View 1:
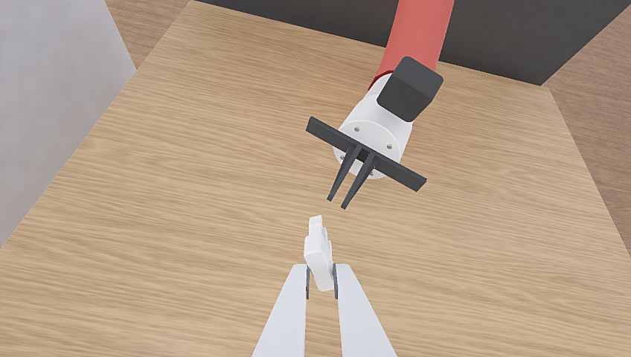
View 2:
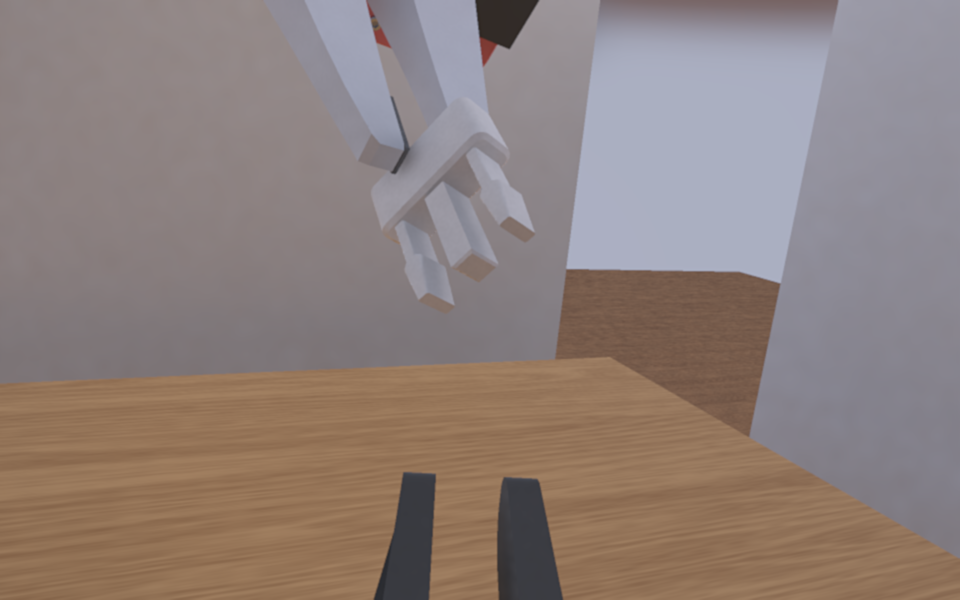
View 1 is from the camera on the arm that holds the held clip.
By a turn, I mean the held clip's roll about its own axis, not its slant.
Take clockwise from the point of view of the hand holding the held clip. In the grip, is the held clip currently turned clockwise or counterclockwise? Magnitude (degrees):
counterclockwise, 17 degrees
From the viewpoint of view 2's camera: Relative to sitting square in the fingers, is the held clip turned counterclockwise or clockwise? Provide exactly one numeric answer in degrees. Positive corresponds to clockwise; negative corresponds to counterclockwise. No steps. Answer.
17
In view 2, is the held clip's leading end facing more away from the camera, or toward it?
toward
